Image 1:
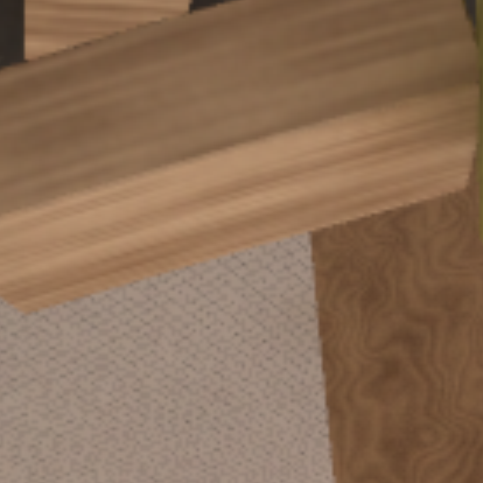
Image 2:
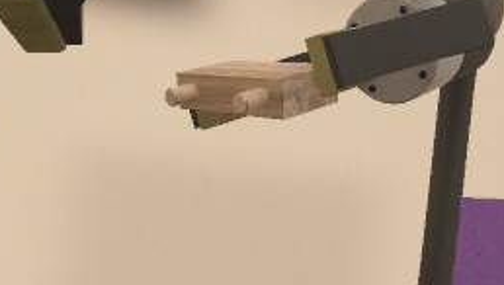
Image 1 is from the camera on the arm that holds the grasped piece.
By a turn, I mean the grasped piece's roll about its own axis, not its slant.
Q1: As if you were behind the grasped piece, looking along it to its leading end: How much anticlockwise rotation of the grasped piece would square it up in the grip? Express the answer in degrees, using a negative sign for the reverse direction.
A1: -16
